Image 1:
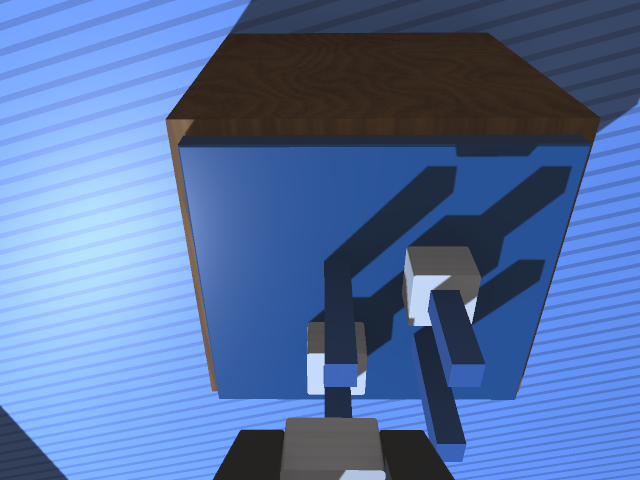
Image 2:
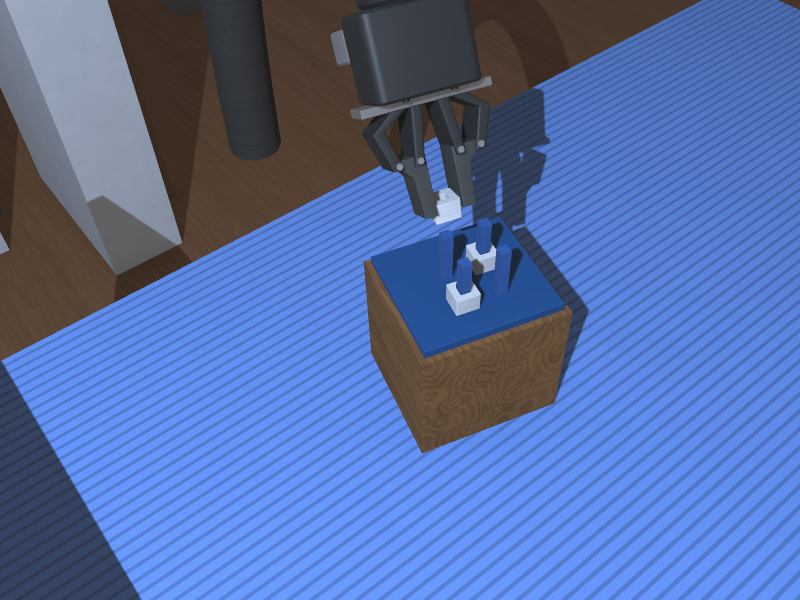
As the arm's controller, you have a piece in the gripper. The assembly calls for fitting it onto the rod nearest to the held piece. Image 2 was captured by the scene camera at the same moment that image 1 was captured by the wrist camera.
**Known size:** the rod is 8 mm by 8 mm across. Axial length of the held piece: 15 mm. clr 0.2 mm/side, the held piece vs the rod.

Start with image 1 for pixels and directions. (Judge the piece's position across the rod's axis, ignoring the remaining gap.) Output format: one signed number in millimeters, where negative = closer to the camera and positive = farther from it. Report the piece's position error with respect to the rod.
1.4
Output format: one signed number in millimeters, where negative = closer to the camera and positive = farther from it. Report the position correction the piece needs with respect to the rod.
-1.4
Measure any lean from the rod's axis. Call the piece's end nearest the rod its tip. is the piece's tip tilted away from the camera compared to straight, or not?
yes
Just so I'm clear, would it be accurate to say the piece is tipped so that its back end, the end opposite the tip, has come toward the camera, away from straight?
Yes
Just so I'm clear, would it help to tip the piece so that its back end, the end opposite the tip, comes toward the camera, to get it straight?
No
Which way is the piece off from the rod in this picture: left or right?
left
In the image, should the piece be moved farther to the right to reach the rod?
Yes
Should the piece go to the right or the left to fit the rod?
It should go to the right.
